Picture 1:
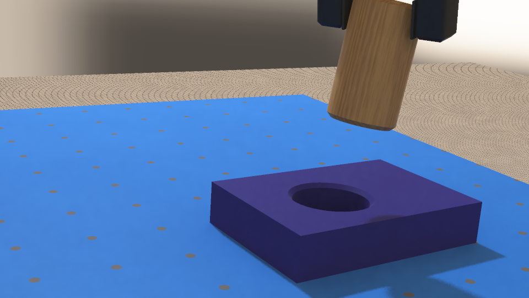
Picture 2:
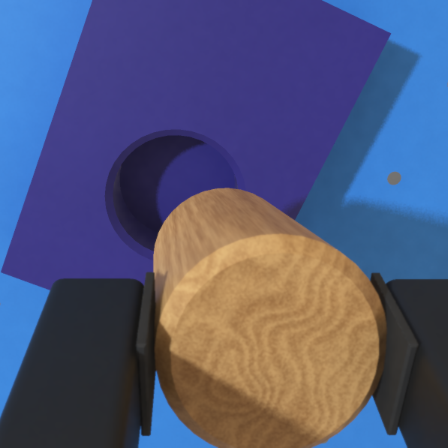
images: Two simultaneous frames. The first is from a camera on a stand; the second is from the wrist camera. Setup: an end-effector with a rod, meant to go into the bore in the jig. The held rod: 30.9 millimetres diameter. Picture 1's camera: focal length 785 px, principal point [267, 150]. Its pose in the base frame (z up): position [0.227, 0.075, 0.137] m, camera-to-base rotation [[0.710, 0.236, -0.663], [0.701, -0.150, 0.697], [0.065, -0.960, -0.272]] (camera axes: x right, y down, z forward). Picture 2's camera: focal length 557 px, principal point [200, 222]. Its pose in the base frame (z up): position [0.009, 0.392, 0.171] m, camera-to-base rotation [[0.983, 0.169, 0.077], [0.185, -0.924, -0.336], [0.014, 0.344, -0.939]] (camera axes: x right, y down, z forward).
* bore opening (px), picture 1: [331, 196]
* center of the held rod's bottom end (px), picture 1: [360, 123]
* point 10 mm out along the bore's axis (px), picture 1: [333, 175]
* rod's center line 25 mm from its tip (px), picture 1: [373, 67]
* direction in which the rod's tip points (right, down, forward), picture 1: [-0.22, 0.96, 0.17]
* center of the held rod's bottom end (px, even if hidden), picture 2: [223, 256]
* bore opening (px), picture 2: [175, 199]
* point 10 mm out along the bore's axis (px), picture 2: [174, 211]
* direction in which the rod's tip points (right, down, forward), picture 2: [-0.09, -0.18, 0.98]
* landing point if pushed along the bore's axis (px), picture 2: [216, 203]
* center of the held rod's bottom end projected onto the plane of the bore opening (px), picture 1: [352, 203]
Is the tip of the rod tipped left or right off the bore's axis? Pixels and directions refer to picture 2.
left
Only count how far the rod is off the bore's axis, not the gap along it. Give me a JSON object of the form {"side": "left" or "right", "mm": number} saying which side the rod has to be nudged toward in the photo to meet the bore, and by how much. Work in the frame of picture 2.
{"side": "left", "mm": 11}
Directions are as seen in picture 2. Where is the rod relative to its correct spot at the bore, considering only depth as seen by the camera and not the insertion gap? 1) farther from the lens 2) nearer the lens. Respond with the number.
1
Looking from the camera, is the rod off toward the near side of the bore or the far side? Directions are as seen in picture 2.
Far side
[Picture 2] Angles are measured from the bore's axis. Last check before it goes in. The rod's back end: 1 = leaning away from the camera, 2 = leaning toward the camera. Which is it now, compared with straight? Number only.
2
